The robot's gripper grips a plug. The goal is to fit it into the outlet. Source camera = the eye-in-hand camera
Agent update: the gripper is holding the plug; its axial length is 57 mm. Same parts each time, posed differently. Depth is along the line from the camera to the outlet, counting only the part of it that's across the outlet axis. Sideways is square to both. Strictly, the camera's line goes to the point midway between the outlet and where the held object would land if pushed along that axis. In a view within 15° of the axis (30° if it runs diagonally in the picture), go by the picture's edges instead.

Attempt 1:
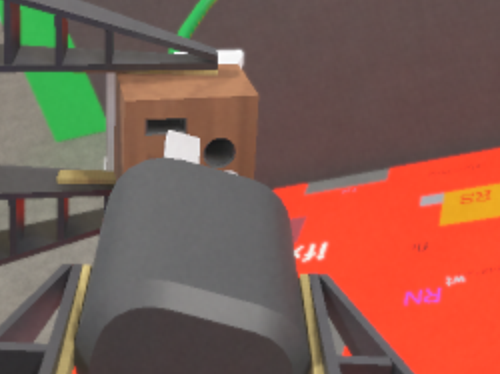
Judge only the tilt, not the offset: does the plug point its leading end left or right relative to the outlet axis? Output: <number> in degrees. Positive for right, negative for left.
11
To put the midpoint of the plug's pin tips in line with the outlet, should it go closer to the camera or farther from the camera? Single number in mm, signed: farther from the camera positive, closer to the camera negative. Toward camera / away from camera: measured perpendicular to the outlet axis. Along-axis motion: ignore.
-0.1
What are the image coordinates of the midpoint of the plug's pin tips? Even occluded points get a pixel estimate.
(199, 172)
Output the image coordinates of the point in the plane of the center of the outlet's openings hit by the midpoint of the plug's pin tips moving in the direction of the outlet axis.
(192, 154)

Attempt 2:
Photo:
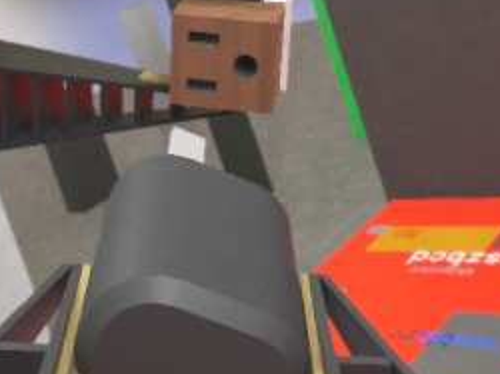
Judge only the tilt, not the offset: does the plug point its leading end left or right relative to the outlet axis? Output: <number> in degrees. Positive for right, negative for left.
-9
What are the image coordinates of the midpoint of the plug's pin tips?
(199, 172)
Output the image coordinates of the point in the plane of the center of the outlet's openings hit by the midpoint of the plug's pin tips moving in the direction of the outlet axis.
(242, 67)

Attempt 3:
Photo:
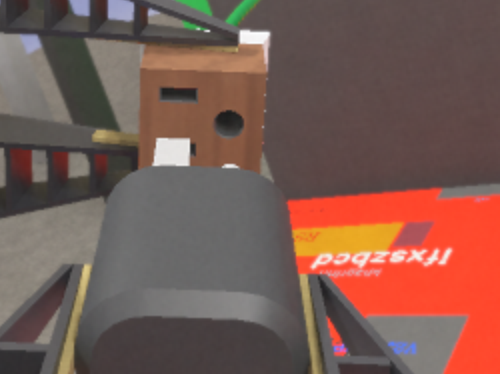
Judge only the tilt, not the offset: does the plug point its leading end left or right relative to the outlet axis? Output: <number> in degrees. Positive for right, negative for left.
0
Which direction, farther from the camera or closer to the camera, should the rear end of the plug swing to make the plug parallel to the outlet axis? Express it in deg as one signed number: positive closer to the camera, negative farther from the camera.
0
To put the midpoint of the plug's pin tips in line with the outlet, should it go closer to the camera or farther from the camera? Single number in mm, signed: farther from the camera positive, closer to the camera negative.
0.0
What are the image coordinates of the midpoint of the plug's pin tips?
(199, 172)
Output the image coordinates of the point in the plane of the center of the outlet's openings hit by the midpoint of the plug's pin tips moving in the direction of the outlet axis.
(201, 123)

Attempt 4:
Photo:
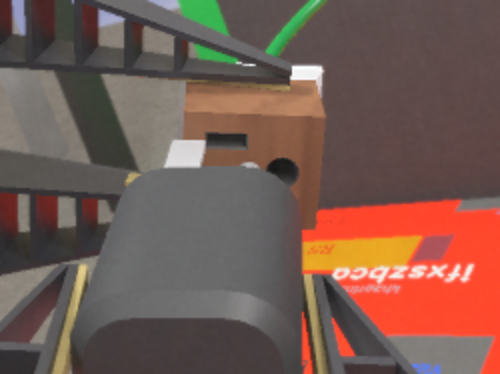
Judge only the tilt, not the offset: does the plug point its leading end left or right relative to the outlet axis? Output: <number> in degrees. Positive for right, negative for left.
5
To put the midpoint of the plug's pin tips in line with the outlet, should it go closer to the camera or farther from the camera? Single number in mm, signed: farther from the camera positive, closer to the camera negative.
0.6
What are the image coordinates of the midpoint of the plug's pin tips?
(218, 172)
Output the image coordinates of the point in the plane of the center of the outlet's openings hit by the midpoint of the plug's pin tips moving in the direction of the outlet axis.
(218, 170)

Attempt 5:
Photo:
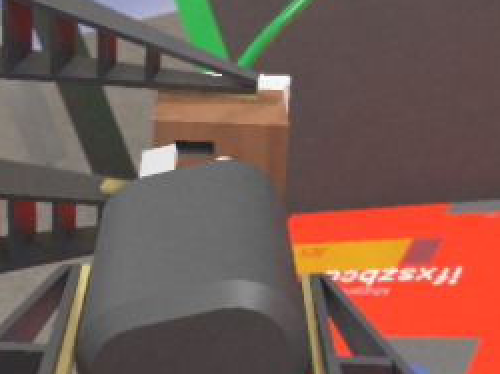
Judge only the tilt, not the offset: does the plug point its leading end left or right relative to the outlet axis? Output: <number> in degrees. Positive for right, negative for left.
-1
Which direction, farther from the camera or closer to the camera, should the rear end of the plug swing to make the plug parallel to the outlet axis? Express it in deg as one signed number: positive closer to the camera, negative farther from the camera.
0
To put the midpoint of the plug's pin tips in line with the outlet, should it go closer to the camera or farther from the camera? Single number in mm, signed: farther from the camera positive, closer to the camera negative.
4.5
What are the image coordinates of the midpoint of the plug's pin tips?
(194, 173)
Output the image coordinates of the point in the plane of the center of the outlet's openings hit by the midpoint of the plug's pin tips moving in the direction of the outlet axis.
(195, 157)

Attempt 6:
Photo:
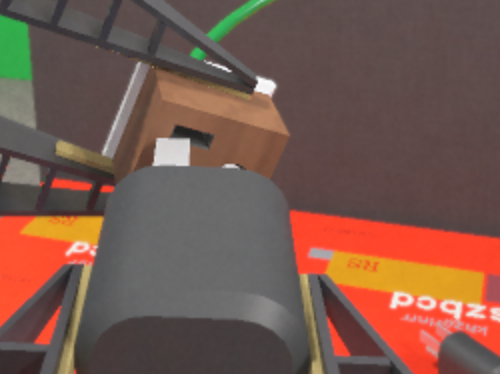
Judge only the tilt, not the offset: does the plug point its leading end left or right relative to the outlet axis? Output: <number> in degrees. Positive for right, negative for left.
9
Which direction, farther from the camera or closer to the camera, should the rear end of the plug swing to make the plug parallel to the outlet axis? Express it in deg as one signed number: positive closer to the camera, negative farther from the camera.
-6
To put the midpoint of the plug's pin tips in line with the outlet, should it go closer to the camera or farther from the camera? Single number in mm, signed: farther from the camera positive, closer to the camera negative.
1.6
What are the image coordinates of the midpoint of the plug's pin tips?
(199, 172)
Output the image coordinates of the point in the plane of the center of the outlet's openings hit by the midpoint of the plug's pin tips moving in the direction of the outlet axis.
(197, 166)

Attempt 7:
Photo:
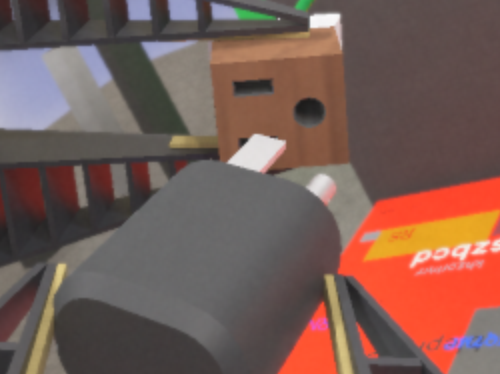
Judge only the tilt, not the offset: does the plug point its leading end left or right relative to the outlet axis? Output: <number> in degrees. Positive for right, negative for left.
25
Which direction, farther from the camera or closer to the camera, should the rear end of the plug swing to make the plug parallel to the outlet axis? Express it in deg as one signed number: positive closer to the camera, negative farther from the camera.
0
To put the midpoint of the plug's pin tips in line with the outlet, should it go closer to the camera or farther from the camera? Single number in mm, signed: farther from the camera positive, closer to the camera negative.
-4.9
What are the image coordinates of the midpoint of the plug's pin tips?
(294, 176)
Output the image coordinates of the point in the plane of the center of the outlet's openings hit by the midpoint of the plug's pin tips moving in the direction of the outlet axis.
(290, 135)

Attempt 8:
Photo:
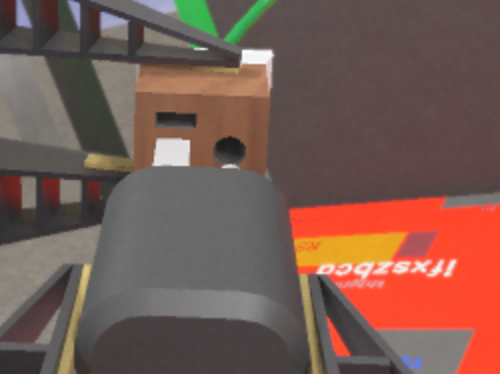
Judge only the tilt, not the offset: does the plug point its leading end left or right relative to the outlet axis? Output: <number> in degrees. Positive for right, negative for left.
0
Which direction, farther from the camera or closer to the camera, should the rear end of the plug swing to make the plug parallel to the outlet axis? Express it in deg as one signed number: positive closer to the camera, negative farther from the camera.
0
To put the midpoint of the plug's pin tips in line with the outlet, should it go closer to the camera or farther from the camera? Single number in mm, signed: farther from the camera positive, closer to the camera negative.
-0.3
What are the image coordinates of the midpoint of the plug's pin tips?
(199, 173)
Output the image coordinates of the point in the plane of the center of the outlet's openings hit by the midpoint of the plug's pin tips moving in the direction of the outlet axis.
(200, 152)
